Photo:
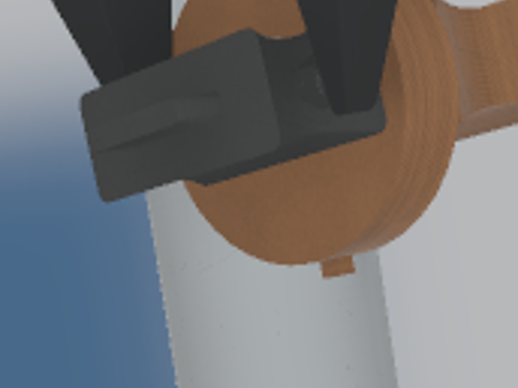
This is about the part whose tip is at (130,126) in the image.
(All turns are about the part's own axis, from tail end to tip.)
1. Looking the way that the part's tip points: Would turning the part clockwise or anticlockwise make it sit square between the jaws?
Anticlockwise
